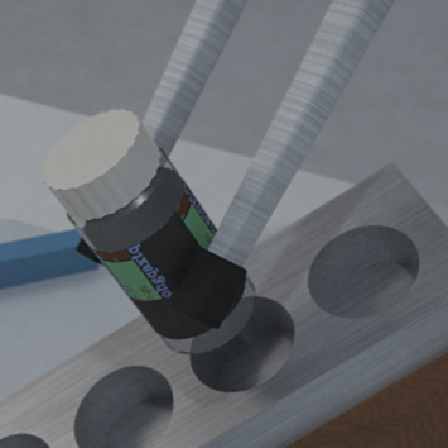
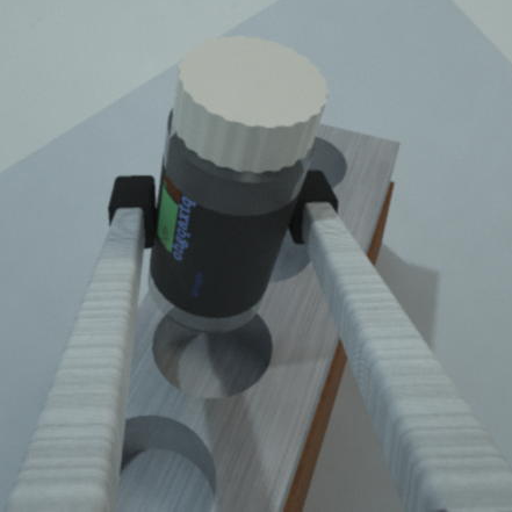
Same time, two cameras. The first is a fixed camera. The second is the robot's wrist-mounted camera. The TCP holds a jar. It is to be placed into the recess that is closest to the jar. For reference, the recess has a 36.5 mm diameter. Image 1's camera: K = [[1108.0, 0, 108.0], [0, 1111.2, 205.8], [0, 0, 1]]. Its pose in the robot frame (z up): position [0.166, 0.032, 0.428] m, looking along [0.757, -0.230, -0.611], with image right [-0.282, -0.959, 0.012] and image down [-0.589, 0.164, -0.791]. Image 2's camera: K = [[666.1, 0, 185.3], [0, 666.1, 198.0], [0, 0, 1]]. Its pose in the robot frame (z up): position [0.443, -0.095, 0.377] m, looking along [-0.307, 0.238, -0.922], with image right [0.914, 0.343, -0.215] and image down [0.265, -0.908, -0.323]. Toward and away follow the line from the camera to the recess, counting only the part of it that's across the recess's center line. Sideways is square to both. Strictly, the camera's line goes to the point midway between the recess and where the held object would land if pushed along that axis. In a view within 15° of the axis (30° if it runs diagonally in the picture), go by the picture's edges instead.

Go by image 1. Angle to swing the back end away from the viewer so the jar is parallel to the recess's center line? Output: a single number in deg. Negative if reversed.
-8
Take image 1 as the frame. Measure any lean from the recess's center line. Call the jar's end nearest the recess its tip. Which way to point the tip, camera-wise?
Away from the camera.
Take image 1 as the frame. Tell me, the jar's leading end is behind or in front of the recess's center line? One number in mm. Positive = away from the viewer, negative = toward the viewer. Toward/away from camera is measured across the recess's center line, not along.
-3
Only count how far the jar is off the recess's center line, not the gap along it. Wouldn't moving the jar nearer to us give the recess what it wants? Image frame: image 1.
No
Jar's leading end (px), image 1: [210, 315]
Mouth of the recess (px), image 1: [241, 343]
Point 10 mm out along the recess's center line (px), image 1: [229, 326]
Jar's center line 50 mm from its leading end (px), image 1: [130, 204]
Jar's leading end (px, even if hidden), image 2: [205, 287]
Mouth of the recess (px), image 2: [212, 343]
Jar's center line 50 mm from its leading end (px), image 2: [235, 158]
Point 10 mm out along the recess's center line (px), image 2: [212, 324]
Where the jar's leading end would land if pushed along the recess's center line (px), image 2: [205, 333]
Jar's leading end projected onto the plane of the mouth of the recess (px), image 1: [238, 354]
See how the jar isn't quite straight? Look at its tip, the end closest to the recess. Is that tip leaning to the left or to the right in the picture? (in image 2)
Left
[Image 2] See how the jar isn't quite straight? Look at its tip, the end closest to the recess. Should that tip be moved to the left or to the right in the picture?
Right
